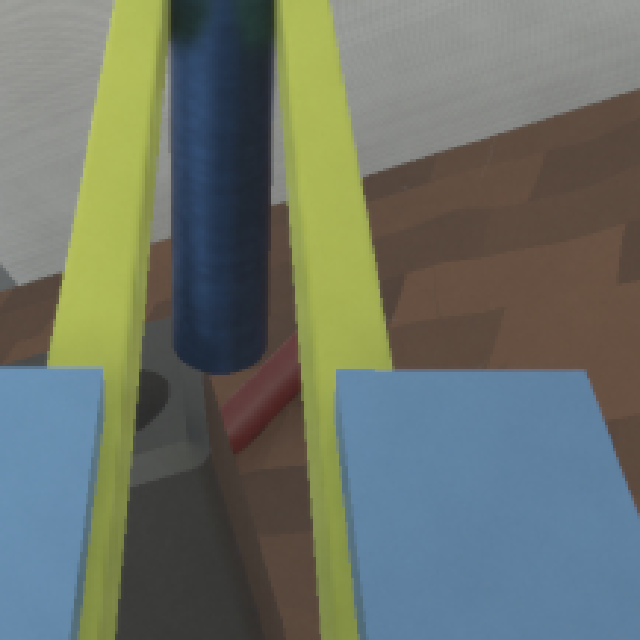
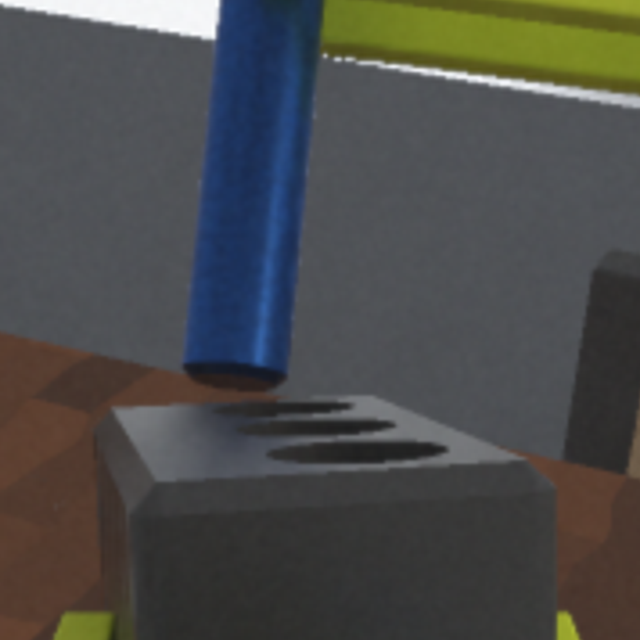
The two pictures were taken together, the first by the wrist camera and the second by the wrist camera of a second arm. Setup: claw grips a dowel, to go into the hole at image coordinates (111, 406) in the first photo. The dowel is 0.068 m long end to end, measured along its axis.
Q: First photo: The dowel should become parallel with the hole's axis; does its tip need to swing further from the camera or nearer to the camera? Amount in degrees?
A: nearer, 12°

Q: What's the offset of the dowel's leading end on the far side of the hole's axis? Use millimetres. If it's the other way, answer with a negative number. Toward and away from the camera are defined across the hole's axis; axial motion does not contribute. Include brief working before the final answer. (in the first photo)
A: The first photo: tip at (220, 347), hole at (111, 406)
The second photo: tip at (233, 383), hole at (283, 408)
Let g be the gap along the axis, d the offset away from the first photo's camera, and s the offset to the right in the first photo
s ≈ 15.2 mm
In the first photo it looks 1.8 mm out along the axis: 0.86 g + 0.51 d - 0.03 s = 1.8
In the second photo it looks -5.7 mm across the axis (right is positive): -0.96 d - 0.28 s = -5.7
Solving: g = 1.7 mm, d = 1.5 mm
Answer: +1.5

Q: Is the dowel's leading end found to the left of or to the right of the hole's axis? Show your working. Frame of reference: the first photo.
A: Tip at (220, 347), hole at (111, 406)
Gap along the axis ≈ 1.6 mm
Pushed straight in, it lands at (223, 358)
Its miss has a component of 121.1 px to the right
Scale that way ≈ 7.97 px/mm
Offset = 121.1 / 7.97 = 15.2 mm
Answer: right

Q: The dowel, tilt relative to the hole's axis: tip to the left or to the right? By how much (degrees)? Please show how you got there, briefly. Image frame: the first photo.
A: Tip at (220, 347)
30 mm back along its center line: (221, 144)
If it were straight, that would be at (158, 134)
The difference has a component of 54.6 px to the right
At about 8.2 px/mm, that's 54.6 / 8.2 = 6.7 mm
Its back end leans asin(6.7 / 30) = 13° that way, so its tip points to the left
Answer: left, 13°

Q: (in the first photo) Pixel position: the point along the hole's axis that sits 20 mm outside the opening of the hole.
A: (67, 264)

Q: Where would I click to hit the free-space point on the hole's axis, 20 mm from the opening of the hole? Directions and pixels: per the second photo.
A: (276, 215)

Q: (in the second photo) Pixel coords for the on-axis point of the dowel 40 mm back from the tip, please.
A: (267, 45)

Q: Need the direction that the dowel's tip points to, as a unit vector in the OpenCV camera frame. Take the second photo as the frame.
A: [-0.10, 0.99, -0.07]

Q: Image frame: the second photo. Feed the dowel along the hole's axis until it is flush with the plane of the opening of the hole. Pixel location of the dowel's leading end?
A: (234, 397)
